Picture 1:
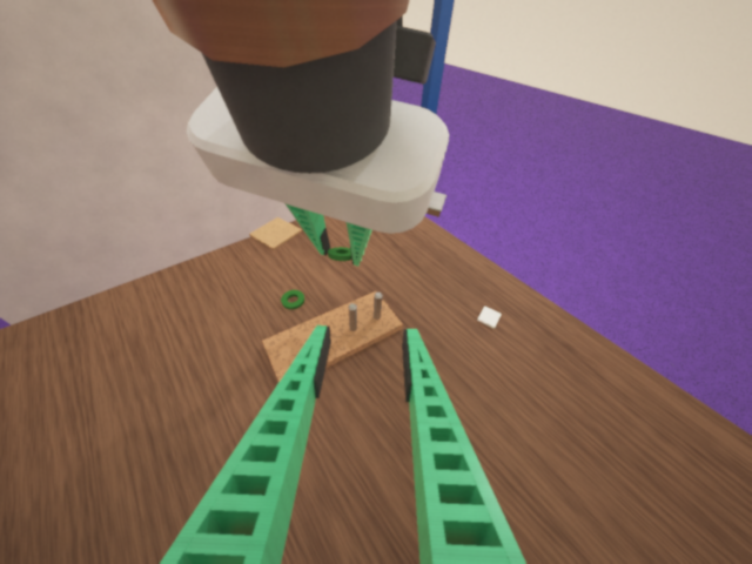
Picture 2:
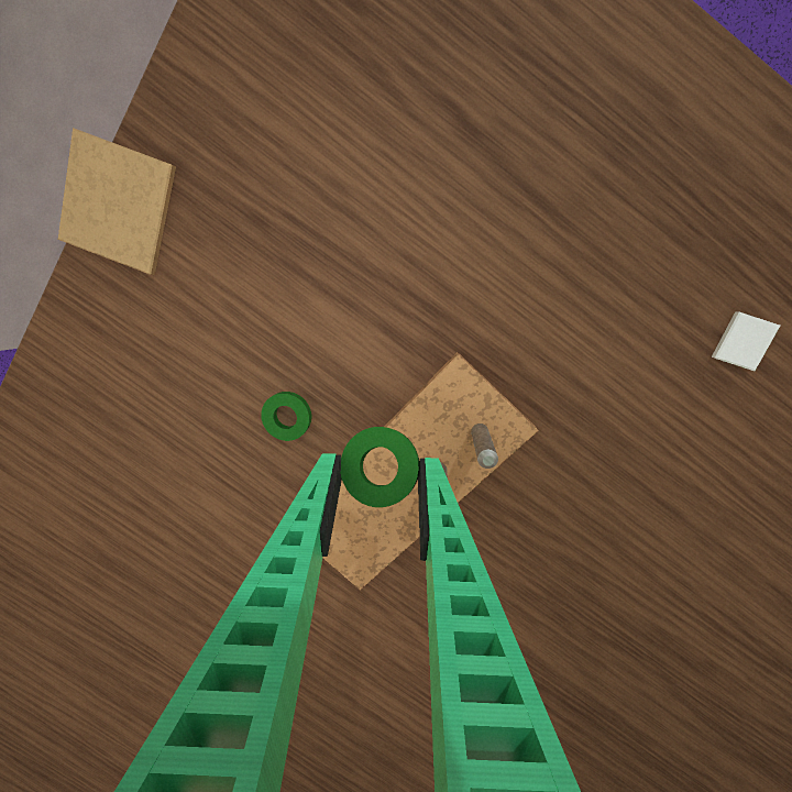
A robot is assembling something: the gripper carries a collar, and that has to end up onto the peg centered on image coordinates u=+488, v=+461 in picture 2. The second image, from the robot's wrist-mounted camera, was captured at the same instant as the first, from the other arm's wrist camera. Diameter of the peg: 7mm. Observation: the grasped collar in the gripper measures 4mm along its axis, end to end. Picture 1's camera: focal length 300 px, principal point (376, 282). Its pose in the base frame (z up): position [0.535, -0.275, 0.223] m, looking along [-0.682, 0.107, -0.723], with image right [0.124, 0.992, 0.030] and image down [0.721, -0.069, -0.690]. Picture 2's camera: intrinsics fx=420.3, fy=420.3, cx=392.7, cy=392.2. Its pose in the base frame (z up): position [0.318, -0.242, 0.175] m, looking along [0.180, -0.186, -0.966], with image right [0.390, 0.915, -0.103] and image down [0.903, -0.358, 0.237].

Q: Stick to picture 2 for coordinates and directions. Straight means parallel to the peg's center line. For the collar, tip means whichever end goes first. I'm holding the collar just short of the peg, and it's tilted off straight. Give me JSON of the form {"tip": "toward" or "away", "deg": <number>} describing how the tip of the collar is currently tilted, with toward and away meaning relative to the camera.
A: {"tip": "away", "deg": 22}
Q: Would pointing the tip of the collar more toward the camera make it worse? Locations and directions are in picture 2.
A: No
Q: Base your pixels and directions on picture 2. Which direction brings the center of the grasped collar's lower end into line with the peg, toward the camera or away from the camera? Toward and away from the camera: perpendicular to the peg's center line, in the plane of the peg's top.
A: Away
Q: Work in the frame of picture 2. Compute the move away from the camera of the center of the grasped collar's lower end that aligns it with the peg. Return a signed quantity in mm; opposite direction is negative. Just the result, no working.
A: +9
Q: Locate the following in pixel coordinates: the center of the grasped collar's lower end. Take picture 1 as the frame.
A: (341, 256)
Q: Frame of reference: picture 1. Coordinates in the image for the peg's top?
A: (378, 294)
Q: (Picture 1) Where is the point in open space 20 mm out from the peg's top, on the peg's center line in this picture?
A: (379, 276)
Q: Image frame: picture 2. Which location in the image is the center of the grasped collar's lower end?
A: (381, 466)
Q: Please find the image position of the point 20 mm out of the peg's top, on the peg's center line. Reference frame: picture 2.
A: (496, 488)
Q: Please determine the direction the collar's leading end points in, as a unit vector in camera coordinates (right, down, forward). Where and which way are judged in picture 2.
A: [0.16, 0.14, 0.98]
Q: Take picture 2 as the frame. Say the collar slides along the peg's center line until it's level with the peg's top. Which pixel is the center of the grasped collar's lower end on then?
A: (391, 435)
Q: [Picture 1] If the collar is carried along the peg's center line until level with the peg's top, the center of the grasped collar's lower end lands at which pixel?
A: (343, 278)
